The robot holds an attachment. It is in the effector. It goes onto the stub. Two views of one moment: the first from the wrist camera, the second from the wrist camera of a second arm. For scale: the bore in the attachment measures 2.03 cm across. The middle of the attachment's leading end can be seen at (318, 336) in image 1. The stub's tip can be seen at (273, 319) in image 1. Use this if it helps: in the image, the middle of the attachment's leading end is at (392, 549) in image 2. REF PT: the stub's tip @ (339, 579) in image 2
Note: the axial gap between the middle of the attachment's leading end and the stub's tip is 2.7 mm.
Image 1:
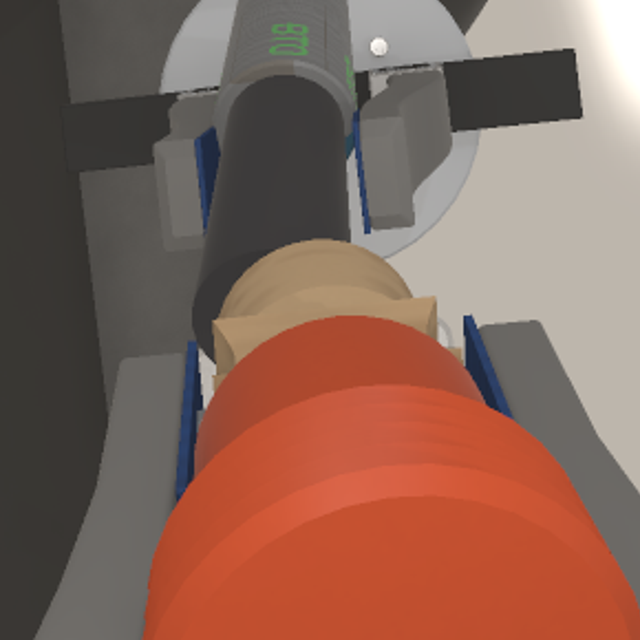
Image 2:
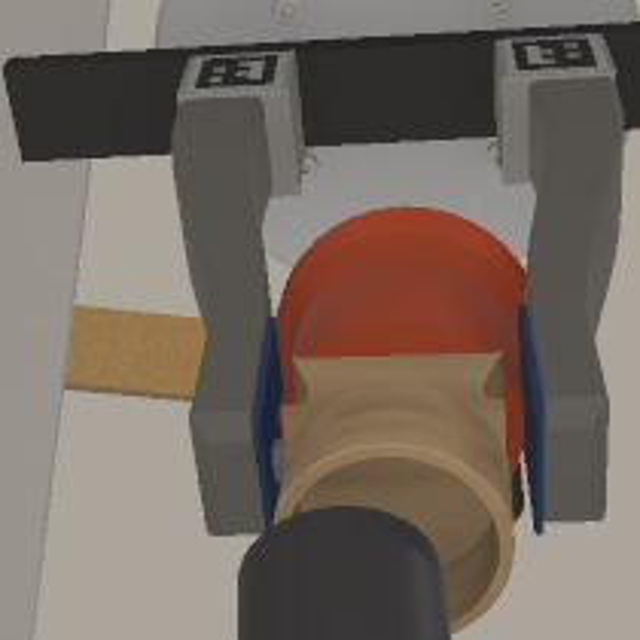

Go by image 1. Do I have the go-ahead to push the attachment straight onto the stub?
No. Swing the attachment's tail end 6° to the left and 12° further from the camera, pivoting on its leading end. Shift the attachment 5.2 mm to the left. Then push it straight on.

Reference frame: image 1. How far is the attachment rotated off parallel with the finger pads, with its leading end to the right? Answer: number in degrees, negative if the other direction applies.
-2

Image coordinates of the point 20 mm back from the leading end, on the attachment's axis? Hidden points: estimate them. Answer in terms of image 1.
(341, 443)

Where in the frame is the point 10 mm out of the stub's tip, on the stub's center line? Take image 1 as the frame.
(269, 382)

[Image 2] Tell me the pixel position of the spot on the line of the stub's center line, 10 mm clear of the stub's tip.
(334, 503)

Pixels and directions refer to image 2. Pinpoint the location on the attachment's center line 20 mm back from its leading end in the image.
(400, 441)

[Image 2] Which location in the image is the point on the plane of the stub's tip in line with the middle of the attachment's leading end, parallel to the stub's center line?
(394, 570)

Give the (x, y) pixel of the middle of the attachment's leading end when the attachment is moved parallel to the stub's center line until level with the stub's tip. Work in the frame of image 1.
(318, 320)
